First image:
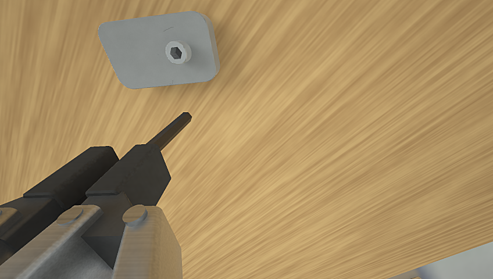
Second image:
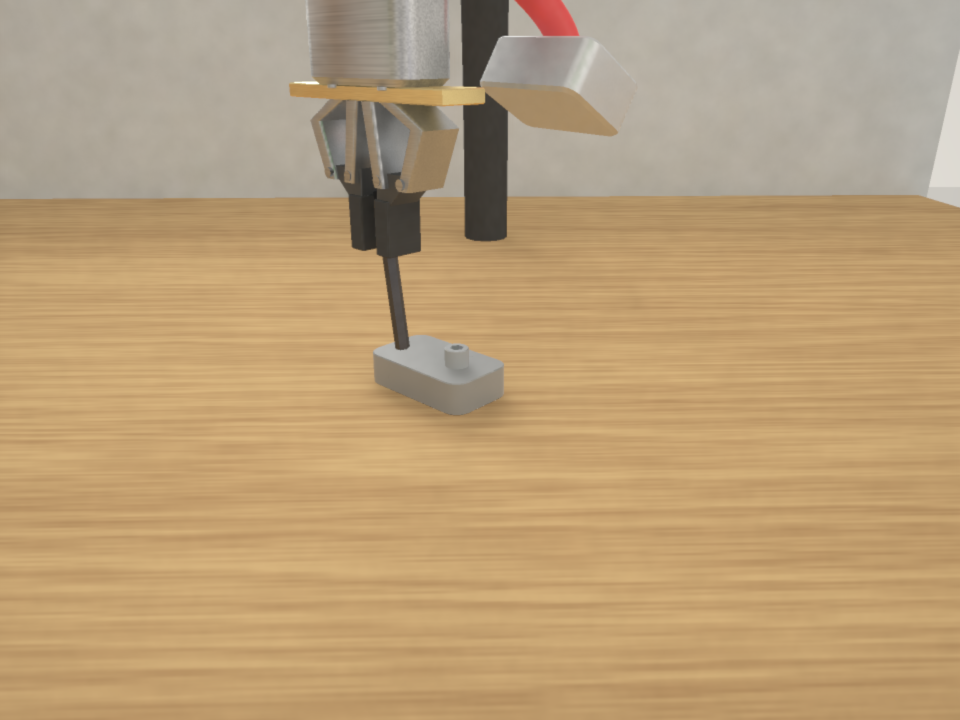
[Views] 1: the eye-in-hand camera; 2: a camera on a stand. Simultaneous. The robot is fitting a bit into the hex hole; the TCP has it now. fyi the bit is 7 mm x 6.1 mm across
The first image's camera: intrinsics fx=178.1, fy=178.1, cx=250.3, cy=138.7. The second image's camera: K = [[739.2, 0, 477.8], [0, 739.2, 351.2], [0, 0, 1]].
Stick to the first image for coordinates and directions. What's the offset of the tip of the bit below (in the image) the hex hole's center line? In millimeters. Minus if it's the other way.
+36
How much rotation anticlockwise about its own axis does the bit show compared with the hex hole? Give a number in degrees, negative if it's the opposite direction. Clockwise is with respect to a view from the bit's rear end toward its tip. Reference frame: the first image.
-2
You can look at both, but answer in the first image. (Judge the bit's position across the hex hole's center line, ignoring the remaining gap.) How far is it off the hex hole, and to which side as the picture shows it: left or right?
3 mm to the right
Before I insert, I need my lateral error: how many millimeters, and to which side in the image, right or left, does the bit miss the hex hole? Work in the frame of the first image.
3 mm, right
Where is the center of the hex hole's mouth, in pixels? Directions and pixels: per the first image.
[176, 53]
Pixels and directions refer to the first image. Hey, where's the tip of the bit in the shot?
[187, 116]
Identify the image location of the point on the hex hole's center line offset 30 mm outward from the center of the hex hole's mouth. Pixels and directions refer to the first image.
[150, 60]
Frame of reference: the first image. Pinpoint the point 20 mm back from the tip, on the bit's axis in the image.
[170, 131]
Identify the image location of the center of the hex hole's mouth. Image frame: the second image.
[456, 347]
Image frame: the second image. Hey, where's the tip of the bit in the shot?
[402, 348]
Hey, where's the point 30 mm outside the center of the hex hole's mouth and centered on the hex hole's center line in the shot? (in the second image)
[456, 291]
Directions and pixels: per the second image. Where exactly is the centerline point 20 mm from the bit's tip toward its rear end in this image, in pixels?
[397, 307]
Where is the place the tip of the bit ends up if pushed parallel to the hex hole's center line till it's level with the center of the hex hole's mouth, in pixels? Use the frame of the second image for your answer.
[403, 367]
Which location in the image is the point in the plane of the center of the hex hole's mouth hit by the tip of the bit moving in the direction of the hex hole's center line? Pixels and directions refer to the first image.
[191, 110]
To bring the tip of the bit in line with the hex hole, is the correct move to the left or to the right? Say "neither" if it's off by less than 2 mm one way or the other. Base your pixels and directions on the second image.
right
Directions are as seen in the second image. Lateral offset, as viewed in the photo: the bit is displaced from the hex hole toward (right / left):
Left
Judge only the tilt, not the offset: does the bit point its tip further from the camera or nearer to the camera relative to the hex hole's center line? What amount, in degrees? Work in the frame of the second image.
6° nearer
